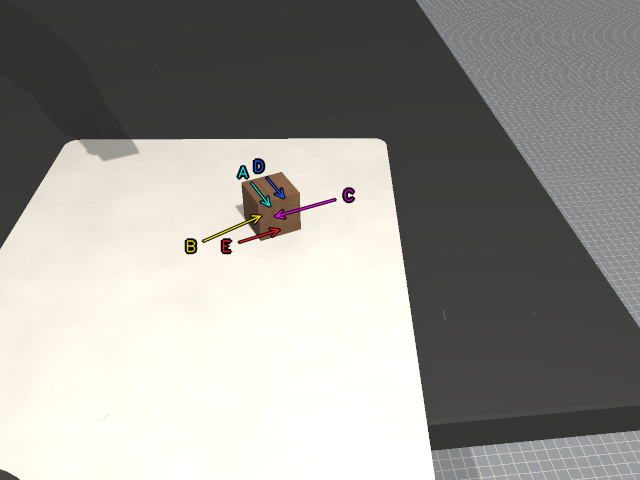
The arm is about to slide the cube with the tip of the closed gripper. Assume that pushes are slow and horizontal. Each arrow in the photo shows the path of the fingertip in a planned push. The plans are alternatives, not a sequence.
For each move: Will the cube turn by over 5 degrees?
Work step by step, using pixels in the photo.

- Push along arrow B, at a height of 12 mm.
Center of mass: (271, 205)
Path: (203, 241) to (260, 216)
The line of the push goes through the center of mass.
That leaves almost no lever to turn it.
Answer: No.

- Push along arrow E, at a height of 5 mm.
Center of mass: (271, 205)
Path: (239, 242) to (278, 230)
Looking along the push, its line passes 17 mm right of the center of mass.
Pushing on the right turns it counterclockwise.
Answer: Yes.
